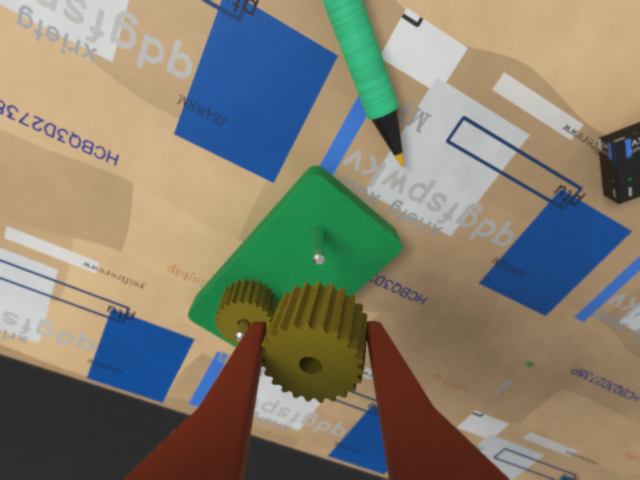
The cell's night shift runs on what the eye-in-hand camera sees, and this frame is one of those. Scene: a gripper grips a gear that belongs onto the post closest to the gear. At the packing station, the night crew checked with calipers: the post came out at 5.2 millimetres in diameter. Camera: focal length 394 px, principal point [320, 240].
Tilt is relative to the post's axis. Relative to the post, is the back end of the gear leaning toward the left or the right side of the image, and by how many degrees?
Toward the left side, 10 degrees

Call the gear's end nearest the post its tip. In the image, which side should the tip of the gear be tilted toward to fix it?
Left

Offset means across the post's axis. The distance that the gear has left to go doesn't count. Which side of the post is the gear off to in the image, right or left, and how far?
Right, 1 mm

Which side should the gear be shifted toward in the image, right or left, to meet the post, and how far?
Left, 1 mm

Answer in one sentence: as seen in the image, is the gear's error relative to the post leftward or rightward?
Its error is rightward.

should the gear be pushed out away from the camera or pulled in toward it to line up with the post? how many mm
pushed out away from the camera, 7 mm
